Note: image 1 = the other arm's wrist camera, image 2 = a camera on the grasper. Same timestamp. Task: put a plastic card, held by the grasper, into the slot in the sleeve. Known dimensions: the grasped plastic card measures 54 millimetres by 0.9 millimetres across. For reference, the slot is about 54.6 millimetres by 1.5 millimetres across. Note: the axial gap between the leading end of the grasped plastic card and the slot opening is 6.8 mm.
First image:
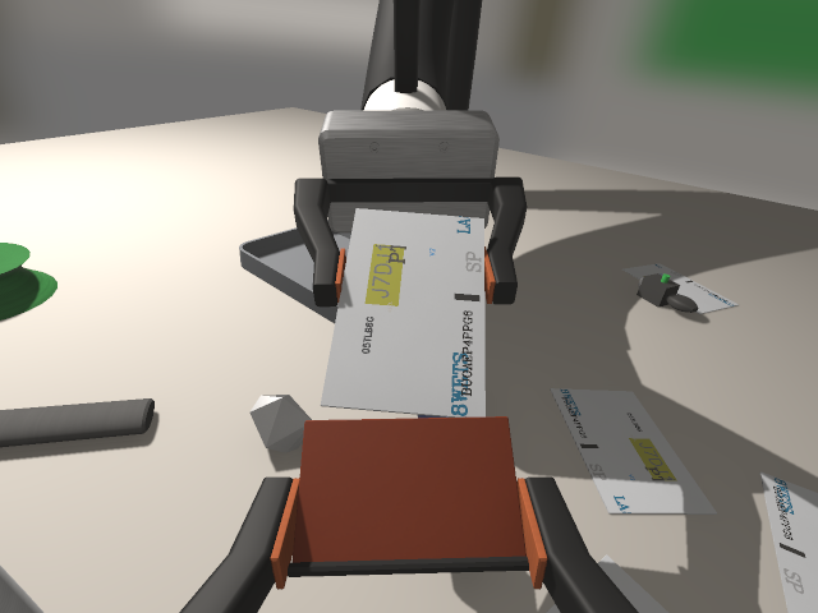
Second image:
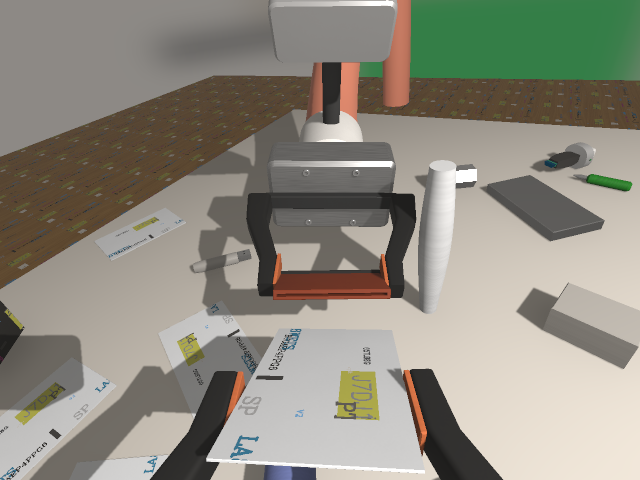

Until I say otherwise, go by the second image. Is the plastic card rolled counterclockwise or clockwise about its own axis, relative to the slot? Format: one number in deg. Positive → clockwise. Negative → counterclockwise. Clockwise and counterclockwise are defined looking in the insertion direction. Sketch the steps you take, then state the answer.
Across its leading end, its midline runs from (282, 329) to (388, 330)
Matched to the slot, that would run from (282, 328) to (388, 331)
So it's rolled about 1° counterclockwise
Answer: -1

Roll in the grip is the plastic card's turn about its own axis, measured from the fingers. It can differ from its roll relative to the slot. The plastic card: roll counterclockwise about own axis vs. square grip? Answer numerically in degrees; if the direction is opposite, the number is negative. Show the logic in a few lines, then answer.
Across its leading end, its midline runs from (282, 329) to (388, 330)
Square in the fingers, that would run from (282, 328) to (388, 331)
So it's rolled about 1° counterclockwise
Answer: 1

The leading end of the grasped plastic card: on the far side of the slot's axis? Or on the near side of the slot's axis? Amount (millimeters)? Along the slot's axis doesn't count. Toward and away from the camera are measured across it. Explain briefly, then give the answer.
The second image: leading end at (334, 329), slot at (331, 294)
The first image: leading end at (402, 413), slot at (406, 420)
Let g be the gap along the axis, d the offset away from the second image's camera, and s the offset to the right in the second image
s ≈ -0.3 mm
In the second image it looks 16.7 mm out along the axis: 0.28 g + 0.96 d = 16.7
In the first image it looks 2.3 mm out along the axis: 0.96 g - 0.27 d + 0.03 s = 2.3
Solving: g = 6.7 mm, d = 15.4 mm
Answer: 15.4 mm to the far side

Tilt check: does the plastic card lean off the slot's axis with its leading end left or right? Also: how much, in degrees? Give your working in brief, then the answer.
Leading end at (334, 329)
50 mm back along its center line: (325, 386)
If it were straight, that would be at (340, 385)
The difference has a component of 14.9 px left
At about 2.92 px/mm, that's 14.9 / 2.92 = 5.1 mm
Its rear end leans asin(5.1 / 50) = 6° that way, so its leading end points right
Answer: 6° right
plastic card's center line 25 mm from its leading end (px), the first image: (408, 344)
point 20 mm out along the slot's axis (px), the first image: (405, 356)
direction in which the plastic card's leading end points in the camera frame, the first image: [-0.08, 0.86, -0.51]
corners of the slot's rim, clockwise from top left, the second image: (277, 293), (385, 292), (385, 295), (278, 296)
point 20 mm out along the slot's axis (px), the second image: (333, 307)
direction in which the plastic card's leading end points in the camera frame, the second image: [0.10, -0.14, 0.98]
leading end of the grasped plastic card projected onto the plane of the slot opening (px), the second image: (334, 324)
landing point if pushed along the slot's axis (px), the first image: (403, 434)
